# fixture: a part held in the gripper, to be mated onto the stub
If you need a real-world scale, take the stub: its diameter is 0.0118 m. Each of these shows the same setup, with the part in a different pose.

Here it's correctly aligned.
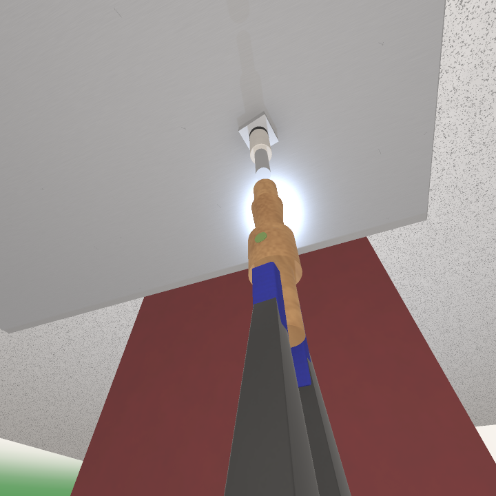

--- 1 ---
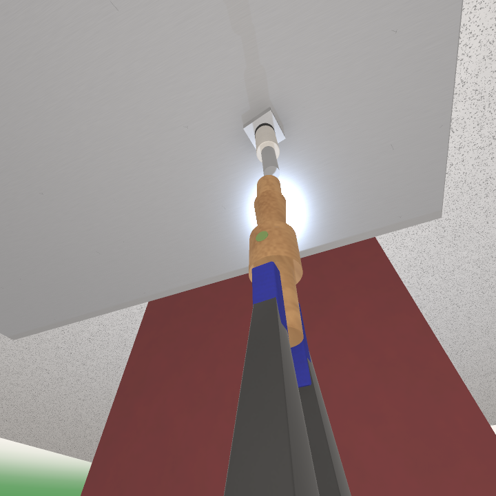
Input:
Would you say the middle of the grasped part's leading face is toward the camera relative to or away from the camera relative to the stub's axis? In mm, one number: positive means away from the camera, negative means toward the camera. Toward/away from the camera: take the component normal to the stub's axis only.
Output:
2.8
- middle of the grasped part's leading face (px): [268, 185]
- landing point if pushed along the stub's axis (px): [267, 178]

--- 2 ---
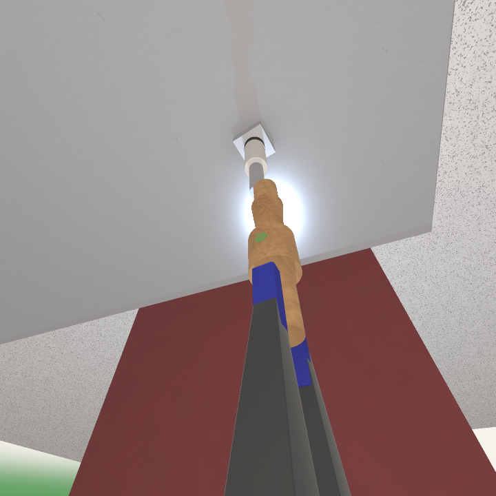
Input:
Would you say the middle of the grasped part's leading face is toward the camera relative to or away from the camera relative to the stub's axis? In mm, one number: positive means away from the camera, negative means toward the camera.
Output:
-2.2
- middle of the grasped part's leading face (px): [265, 189]
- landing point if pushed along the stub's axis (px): [265, 188]

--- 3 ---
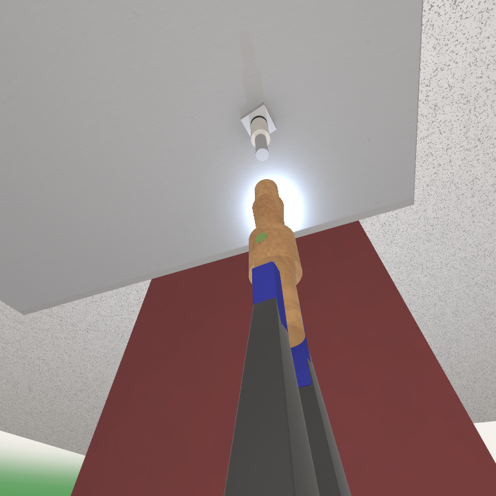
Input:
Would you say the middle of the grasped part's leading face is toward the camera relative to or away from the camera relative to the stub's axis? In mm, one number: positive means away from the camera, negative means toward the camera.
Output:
0.0
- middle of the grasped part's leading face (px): [266, 189]
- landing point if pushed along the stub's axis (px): [262, 154]

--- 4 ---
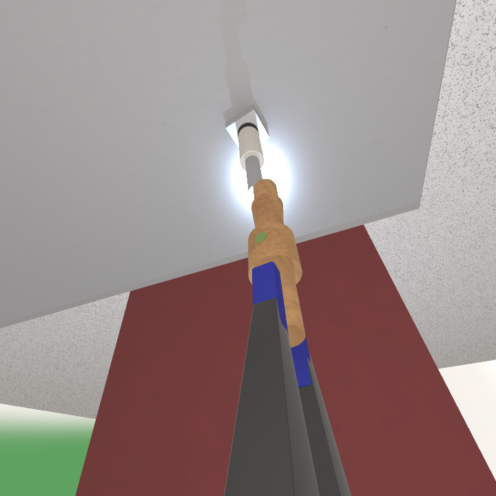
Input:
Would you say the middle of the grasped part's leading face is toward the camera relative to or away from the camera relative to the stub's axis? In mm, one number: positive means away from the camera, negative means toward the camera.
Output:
-1.8
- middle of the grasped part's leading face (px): [265, 189]
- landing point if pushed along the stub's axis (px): [264, 188]

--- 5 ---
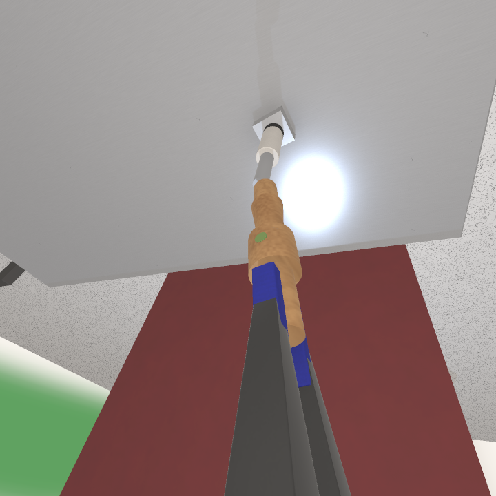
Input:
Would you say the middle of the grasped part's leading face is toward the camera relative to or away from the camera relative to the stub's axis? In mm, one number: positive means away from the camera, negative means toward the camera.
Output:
-2.3
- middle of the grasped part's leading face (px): [265, 189]
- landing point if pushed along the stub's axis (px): [266, 183]

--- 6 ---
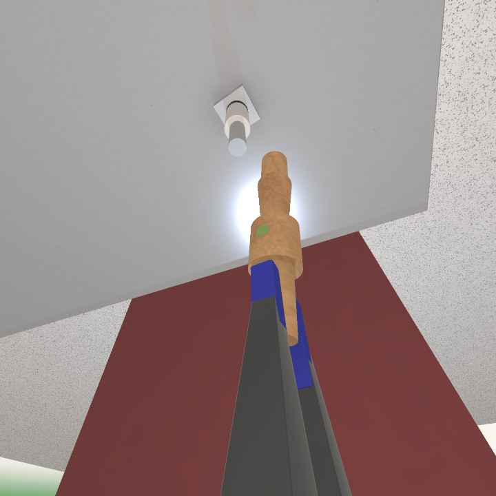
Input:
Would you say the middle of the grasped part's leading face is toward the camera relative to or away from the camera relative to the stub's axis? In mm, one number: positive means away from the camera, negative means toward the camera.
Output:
12.8
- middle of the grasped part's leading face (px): [274, 162]
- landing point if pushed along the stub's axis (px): [273, 160]
